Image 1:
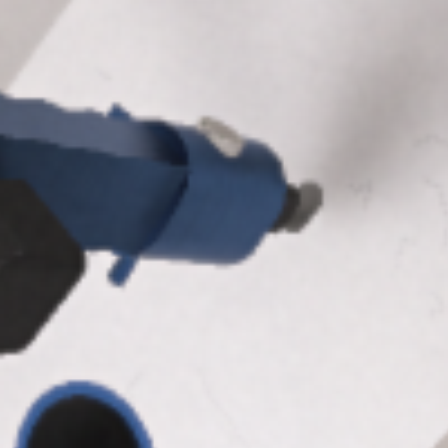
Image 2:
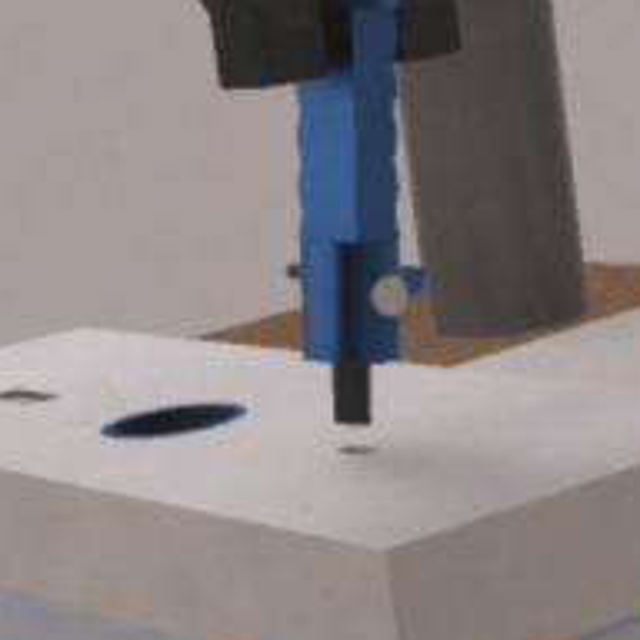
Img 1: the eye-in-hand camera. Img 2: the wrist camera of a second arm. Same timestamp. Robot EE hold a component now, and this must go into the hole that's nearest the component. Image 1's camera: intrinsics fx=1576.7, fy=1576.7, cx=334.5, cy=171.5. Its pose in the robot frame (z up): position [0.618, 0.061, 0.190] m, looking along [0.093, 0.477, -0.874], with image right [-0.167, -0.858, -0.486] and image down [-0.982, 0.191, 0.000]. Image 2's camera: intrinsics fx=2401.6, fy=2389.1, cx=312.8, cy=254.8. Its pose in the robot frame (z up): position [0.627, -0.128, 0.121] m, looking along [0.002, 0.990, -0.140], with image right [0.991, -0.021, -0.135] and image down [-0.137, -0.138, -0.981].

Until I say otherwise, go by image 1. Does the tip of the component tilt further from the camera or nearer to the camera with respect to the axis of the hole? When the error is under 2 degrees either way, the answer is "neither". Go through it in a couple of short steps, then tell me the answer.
If it were straight, the component would be seen about 31° from end-on
It's seen about 35° from end-on
Its back end leans 35 - 31 = 4° further from the camera, so its tip points nearer to the camera
Answer: Nearer
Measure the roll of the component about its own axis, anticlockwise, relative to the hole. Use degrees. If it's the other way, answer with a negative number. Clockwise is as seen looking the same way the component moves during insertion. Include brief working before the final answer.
Across its tip, its midline runs from (269, 231) to (297, 187)
Matched to the hole, that would run from (266, 228) to (299, 189)
So it's rolled about 9° anticlockwise
Answer: +9
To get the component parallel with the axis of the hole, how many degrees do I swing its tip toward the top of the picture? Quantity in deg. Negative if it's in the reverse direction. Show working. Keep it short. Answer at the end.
Tip at (283, 209)
30 mm back along its center line: (62, 176)
If it were straight, that would be at (81, 217)
The difference has a component of 42.1 px toward the top of the picture
At about 13.01 px/mm, that's 42.1 / 13.01 = 3.2 mm
Its back end leans asin(3.2 / 30) = 6° that way, so its tip points toward the bottom of the picture
Answer: +6
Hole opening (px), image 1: (301, 207)
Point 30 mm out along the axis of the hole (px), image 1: (107, 214)
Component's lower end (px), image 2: (352, 423)
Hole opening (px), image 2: (357, 449)
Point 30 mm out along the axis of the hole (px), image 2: (321, 188)
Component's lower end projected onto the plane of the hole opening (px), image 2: (356, 449)
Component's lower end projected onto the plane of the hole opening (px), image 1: (299, 208)
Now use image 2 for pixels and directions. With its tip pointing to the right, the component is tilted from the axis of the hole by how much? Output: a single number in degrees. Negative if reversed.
-7
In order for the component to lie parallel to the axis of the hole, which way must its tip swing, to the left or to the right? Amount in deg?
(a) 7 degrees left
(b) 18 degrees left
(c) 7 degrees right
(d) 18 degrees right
c
